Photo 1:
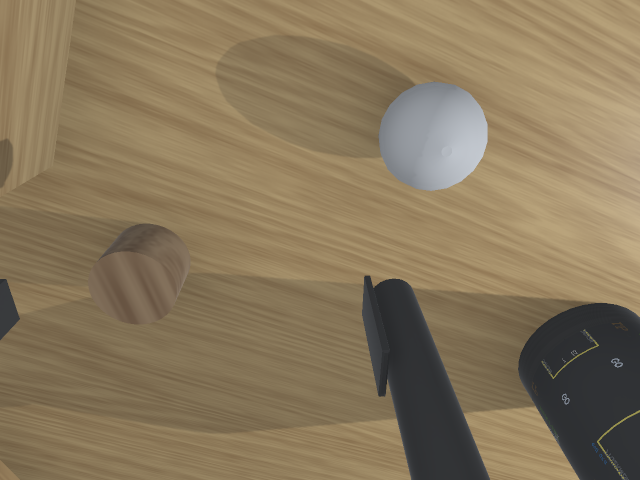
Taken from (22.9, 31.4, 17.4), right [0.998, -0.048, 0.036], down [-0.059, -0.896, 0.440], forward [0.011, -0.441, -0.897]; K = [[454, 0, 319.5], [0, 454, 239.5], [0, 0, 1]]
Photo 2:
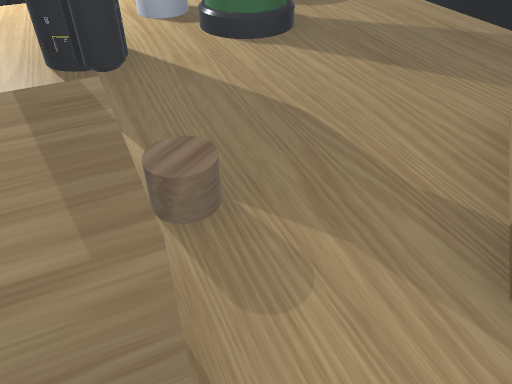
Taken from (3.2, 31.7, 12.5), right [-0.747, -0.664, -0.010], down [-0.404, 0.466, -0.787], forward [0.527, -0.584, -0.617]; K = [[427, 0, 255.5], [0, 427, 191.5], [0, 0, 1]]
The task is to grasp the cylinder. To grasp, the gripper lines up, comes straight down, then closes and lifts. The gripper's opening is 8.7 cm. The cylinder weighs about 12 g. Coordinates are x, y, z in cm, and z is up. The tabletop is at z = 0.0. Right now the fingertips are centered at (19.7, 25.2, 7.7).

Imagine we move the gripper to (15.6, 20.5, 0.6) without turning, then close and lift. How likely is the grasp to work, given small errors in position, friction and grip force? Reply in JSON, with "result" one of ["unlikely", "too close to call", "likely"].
{"result": "unlikely"}
